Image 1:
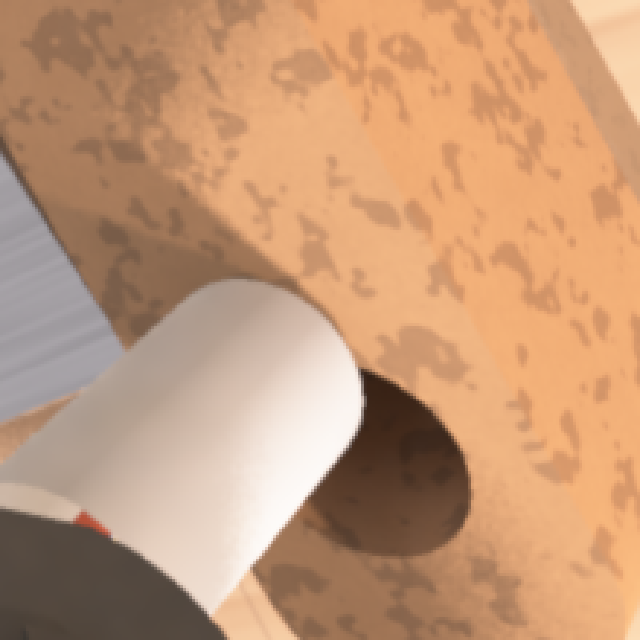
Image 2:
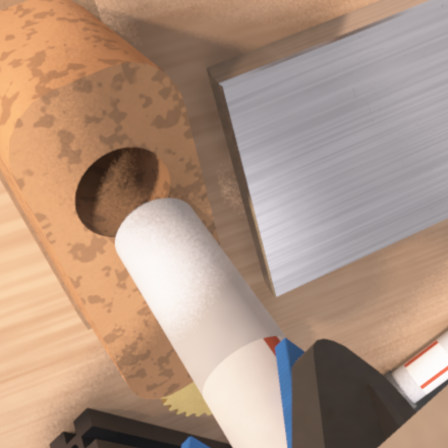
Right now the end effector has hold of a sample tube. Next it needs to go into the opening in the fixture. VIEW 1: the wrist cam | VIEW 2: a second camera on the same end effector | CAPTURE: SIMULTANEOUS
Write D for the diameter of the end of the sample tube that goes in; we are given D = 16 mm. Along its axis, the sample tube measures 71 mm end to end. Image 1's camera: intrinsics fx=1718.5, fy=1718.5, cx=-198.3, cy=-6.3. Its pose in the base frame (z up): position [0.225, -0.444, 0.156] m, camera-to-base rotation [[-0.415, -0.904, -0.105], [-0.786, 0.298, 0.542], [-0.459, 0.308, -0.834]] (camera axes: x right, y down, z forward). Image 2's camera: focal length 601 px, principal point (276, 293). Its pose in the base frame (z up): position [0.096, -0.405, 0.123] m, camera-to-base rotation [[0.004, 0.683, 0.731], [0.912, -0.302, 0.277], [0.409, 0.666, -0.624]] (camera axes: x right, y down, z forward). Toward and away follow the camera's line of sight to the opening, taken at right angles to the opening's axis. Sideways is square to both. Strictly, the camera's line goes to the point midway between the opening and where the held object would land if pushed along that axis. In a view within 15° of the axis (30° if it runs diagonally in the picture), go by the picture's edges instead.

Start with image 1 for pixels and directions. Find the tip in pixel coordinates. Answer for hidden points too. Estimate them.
(264, 371)
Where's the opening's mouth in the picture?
(356, 460)
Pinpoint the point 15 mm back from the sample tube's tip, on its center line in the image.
(181, 458)
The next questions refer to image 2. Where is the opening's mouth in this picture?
(124, 194)
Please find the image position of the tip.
(154, 229)
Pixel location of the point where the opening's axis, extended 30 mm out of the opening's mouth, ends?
(212, 295)
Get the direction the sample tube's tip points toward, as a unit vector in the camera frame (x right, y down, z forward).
[-0.52, -0.69, 0.50]
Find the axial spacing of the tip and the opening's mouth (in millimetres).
1
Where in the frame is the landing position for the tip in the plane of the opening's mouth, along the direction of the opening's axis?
(151, 226)
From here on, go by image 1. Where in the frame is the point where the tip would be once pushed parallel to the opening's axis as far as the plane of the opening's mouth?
(270, 363)
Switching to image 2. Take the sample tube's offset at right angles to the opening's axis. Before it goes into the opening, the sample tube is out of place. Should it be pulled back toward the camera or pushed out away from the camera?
Pulled back
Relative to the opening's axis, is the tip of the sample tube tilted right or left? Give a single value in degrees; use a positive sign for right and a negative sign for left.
6
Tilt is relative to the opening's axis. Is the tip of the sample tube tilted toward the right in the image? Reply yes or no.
yes
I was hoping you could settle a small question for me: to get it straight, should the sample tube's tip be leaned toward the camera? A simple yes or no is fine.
No
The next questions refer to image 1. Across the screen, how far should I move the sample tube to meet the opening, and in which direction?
9 mm to the right
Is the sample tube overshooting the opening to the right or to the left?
left
